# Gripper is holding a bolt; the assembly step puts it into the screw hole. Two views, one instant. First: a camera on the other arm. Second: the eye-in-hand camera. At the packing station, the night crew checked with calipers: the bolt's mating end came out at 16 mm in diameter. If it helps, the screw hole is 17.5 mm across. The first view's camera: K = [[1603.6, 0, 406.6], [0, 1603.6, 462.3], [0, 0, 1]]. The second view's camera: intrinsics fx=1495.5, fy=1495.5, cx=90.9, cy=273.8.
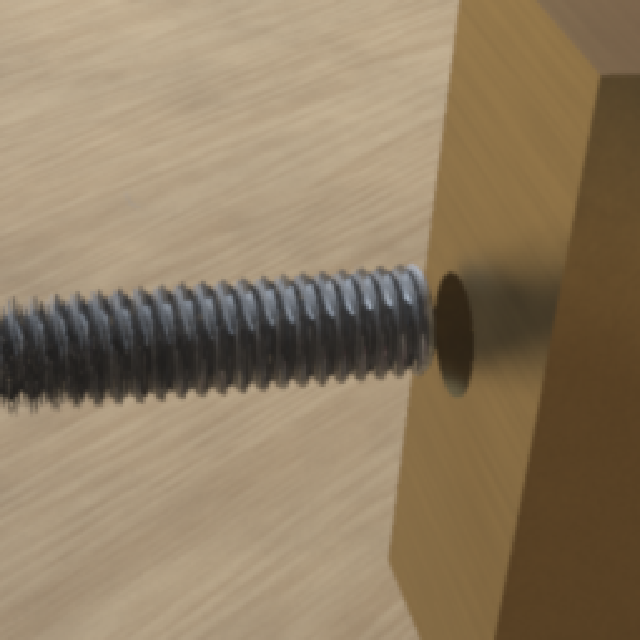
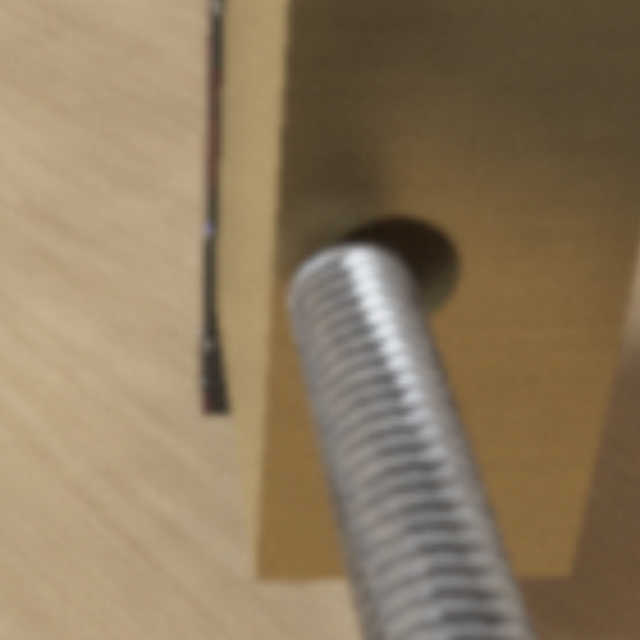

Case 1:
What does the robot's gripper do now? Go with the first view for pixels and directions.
Shift the bolt 2 mm toward the bottom of the picture and 5 mm to the near side. Then guide it straight in.
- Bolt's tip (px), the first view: (419,319)
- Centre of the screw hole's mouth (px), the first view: (453,335)
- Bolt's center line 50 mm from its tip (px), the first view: (56,352)
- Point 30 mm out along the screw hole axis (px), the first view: (238,349)
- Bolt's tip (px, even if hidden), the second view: (351,295)
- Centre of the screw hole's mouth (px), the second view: (390,275)
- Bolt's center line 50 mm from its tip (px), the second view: (438,609)
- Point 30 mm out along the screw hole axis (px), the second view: (439,434)
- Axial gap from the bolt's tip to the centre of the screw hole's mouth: 3 mm
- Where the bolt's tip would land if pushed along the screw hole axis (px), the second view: (347,280)
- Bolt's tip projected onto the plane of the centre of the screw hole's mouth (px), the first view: (441,318)
